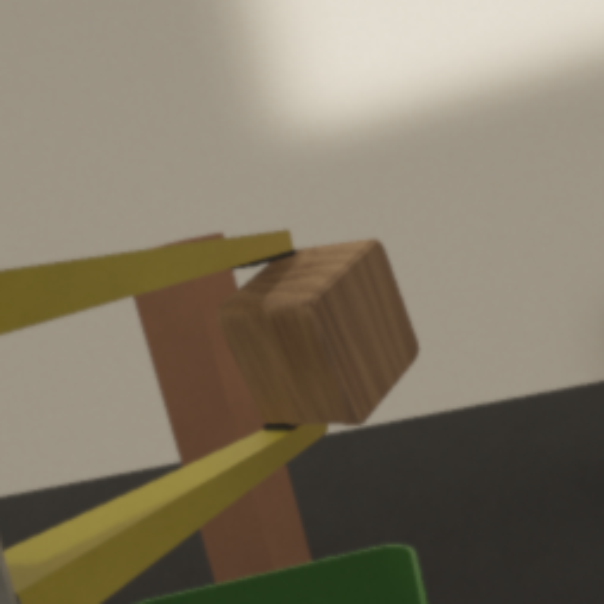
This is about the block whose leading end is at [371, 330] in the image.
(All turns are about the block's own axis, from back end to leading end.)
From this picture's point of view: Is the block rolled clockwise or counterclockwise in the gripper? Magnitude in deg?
17° counterclockwise
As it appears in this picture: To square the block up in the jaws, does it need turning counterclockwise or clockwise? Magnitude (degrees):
17° clockwise
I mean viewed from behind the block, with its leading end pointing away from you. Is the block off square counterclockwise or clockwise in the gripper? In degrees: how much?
17° clockwise
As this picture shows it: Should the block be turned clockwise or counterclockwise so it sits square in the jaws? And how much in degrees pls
17° clockwise
